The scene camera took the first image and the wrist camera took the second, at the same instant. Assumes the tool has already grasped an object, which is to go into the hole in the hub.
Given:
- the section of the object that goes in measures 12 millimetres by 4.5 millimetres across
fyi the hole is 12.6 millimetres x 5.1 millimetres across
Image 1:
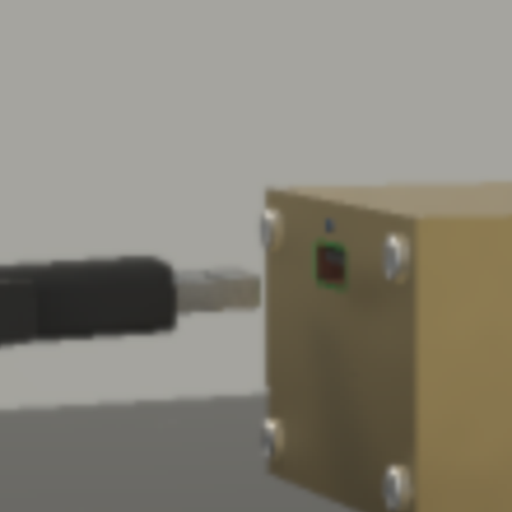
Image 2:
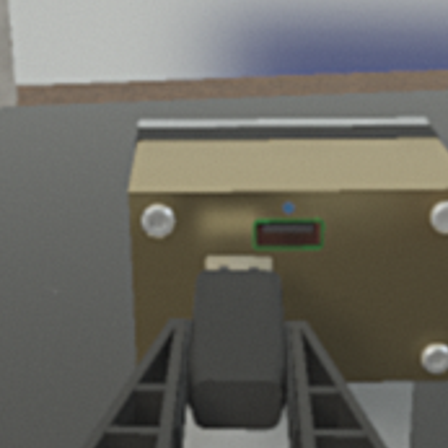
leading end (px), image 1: (249, 287)
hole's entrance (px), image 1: (330, 265)
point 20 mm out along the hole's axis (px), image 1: (187, 269)
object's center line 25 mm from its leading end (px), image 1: (70, 300)
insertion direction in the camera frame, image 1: [0.95, -0.02, 0.33]
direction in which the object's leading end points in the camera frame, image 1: [0.96, -0.06, 0.29]
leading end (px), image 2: (238, 267)
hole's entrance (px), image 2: (288, 234)
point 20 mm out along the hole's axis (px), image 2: (296, 270)
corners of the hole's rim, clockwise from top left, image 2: (255, 222), (321, 221), (320, 246), (255, 247)
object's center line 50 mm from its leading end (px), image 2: (237, 396)
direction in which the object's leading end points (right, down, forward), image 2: [-0.01, -0.45, 0.89]
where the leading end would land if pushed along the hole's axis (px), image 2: (237, 252)
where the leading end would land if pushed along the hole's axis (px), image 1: (308, 285)

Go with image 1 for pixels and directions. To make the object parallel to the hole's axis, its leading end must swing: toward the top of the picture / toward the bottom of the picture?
down

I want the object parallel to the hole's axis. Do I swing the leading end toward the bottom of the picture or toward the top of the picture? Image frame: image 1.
down

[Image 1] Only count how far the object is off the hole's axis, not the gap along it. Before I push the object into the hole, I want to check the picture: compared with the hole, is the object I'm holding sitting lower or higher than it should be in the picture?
lower

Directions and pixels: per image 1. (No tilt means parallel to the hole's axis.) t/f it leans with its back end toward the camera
false

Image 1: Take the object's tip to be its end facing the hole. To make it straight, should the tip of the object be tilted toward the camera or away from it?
The tip should be tilted 2° away from the camera.

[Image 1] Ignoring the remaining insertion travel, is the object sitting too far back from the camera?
Yes.

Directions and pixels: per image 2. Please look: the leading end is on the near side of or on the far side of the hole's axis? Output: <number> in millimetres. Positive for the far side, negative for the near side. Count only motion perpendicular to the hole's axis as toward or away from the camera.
2

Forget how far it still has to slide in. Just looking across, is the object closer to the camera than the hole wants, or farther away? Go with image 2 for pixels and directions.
farther away
